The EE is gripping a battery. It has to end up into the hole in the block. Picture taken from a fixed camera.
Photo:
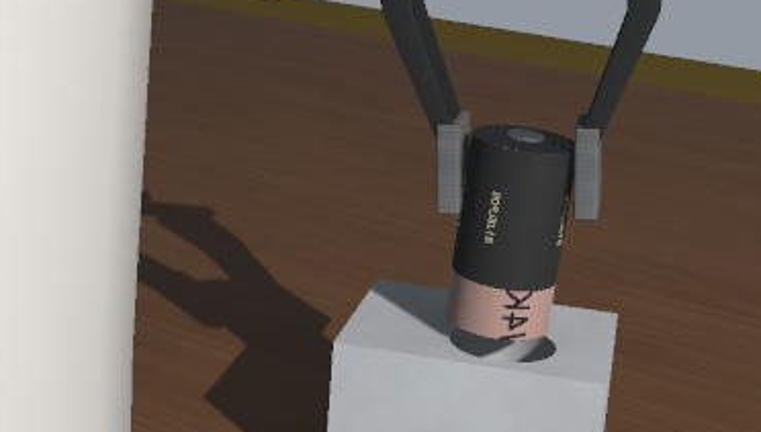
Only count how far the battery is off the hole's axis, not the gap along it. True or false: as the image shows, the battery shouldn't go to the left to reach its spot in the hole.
True

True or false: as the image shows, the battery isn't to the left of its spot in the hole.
False

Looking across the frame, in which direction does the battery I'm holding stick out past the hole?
To the left.

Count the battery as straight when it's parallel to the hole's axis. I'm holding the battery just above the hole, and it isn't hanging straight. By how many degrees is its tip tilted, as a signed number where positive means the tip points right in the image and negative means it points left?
-3°

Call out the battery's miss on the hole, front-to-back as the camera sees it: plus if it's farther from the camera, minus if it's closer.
+6 mm

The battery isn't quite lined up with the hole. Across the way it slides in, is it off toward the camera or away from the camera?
away
